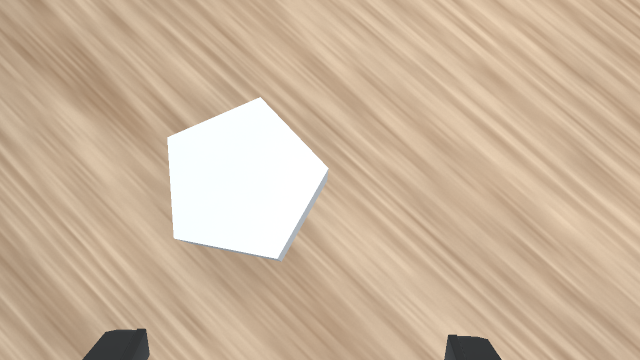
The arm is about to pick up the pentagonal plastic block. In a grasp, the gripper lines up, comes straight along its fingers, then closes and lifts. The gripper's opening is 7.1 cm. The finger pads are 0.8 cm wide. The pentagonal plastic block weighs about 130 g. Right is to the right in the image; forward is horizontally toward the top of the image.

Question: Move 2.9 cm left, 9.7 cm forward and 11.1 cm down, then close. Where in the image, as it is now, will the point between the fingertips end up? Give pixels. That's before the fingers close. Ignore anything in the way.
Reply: (247, 110)

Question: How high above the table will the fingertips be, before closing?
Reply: 4.3 cm

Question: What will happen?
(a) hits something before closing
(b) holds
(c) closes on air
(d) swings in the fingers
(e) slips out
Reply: c

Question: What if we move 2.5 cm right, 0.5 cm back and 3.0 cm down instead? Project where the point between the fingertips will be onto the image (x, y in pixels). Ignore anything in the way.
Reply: (386, 350)

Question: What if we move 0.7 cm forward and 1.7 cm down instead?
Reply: (299, 309)

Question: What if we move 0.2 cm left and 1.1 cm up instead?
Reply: (287, 349)
